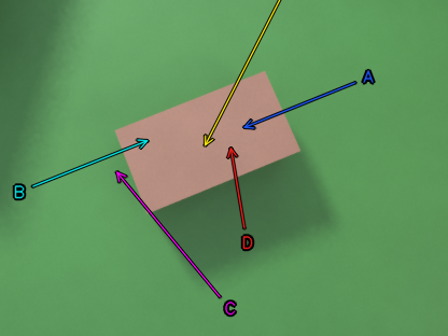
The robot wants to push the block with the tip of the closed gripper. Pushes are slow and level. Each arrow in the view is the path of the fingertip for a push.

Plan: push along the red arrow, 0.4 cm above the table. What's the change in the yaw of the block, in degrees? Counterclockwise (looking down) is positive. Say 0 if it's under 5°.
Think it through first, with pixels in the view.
The push goes from (244, 228) to (230, 148).
In the view, it goes mostly up.
The center of mass is at (204, 143).
The push's line passes right of the center of mass.
Pushing up, right of the center of mass, turns it counterclockwise.
Answer: 28
